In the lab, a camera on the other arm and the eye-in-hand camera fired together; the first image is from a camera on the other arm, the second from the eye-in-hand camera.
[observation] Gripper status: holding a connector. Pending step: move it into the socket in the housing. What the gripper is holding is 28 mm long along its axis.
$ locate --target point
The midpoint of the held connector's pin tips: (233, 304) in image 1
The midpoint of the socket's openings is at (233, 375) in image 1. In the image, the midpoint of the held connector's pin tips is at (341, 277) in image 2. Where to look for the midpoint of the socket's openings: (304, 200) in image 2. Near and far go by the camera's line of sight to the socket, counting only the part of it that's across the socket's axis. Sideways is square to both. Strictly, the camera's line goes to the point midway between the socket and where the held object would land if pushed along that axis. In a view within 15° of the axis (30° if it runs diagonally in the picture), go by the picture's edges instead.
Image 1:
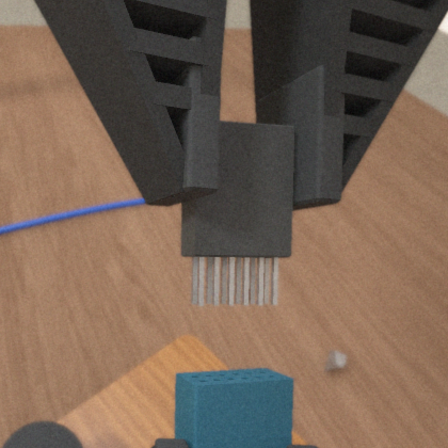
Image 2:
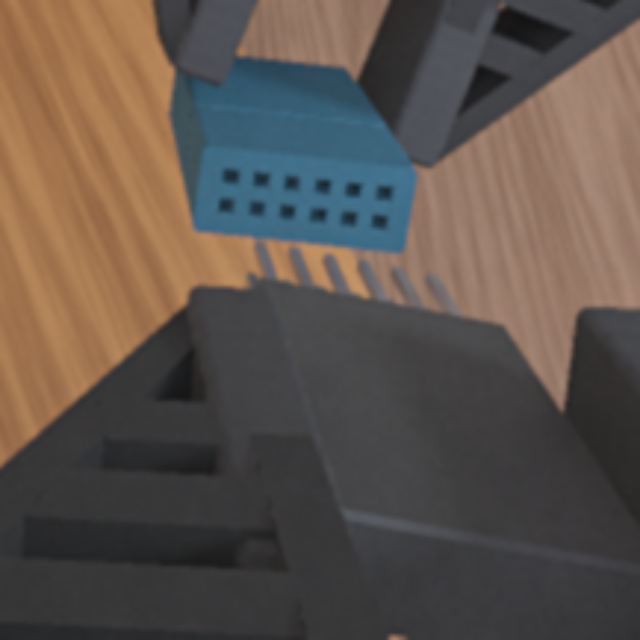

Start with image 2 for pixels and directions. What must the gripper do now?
Twist the connector 5 degrees anticlockwise, as seen from its rear end. Then guide it straight in.
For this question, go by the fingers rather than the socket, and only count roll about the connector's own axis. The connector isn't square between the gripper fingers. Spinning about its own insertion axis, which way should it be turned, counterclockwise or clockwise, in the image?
counterclockwise
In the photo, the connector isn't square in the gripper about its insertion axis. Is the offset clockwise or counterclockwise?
Clockwise
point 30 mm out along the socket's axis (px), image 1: (237, 192)
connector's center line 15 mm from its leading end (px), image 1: (235, 212)
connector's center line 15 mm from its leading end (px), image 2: (402, 413)
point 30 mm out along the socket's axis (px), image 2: (413, 451)
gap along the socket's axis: 11.7 mm
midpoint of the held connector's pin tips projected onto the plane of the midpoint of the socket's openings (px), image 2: (307, 201)
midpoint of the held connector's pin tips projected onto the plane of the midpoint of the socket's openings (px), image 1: (232, 375)
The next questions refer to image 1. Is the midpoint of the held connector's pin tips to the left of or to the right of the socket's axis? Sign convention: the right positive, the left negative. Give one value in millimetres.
-0.2
